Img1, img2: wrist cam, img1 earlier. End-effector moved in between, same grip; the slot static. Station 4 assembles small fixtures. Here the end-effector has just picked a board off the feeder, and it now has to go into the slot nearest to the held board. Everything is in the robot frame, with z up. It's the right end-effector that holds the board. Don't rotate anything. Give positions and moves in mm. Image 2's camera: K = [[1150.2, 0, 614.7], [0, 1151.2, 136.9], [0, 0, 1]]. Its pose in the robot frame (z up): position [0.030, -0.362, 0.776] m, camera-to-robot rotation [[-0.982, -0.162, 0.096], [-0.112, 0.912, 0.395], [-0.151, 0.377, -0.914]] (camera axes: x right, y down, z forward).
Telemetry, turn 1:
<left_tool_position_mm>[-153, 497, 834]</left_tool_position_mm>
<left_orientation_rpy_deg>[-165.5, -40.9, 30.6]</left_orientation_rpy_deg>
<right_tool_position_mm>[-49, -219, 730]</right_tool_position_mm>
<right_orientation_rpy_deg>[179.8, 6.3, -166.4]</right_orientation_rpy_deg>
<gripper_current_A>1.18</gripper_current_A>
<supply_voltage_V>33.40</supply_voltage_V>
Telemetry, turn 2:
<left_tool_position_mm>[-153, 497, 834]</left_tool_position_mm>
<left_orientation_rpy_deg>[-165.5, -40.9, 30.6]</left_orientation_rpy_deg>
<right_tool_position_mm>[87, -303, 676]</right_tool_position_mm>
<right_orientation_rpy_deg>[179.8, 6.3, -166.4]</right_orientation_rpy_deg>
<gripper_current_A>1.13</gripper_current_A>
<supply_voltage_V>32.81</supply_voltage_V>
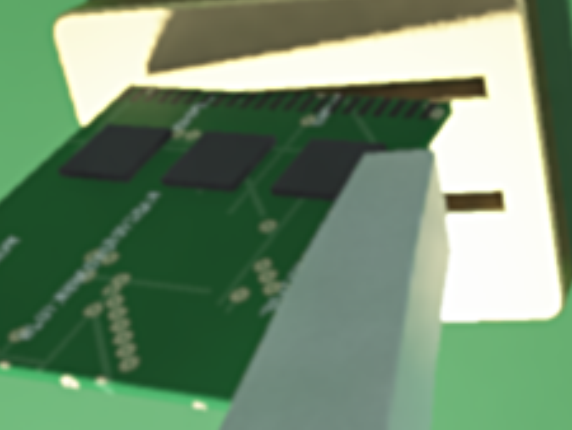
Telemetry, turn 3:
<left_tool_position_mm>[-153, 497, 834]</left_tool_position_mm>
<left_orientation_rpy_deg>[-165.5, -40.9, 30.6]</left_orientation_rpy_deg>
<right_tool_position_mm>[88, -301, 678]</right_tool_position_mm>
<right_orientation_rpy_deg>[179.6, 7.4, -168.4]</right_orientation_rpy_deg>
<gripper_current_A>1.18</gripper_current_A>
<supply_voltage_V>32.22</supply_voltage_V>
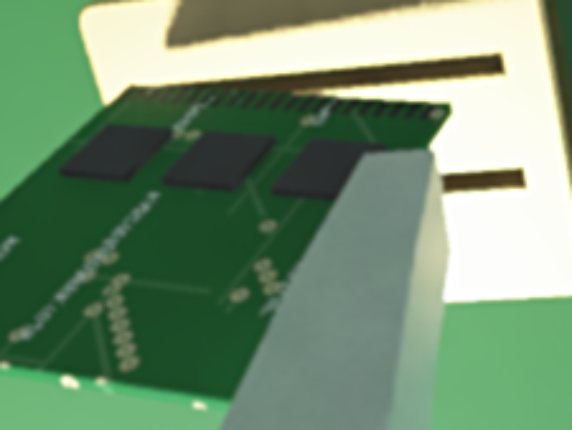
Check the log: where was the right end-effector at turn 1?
[-49, -219, 730]
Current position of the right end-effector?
[88, -301, 678]
